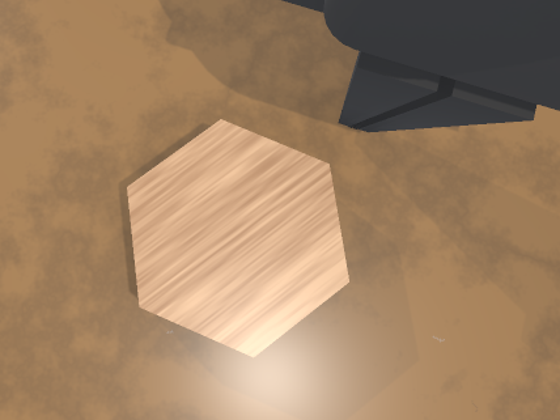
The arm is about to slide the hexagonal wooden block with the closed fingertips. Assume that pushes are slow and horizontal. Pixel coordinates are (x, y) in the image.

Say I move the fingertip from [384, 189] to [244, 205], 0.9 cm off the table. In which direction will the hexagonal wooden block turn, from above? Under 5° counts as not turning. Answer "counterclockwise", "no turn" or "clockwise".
counterclockwise
